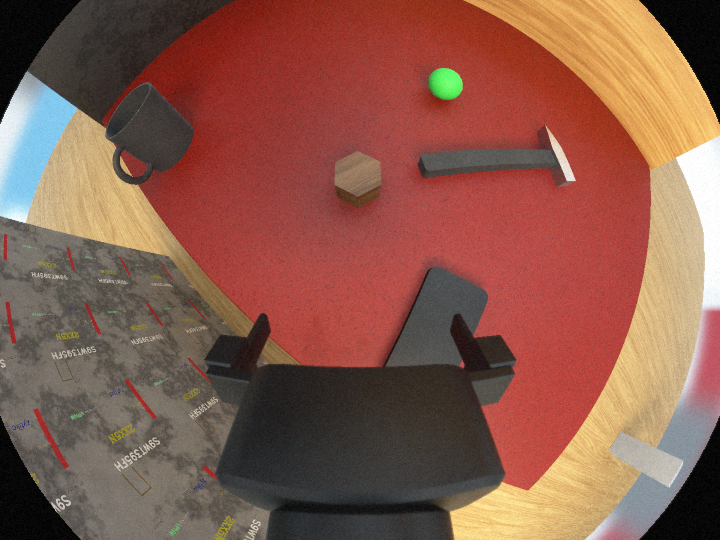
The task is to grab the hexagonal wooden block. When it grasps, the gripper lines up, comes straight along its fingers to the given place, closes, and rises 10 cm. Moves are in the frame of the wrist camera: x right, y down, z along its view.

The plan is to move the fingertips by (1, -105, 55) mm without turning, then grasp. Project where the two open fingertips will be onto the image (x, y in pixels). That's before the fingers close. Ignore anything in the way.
(297, 182) and (425, 182)

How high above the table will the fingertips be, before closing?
38 mm

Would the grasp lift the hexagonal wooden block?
No

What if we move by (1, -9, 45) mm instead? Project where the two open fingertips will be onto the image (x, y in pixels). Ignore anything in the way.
(291, 299) and (432, 299)

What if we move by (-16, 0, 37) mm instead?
(267, 311) and (411, 313)

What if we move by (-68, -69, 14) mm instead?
(196, 219) and (337, 210)

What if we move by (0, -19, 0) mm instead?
(268, 291) and (452, 291)
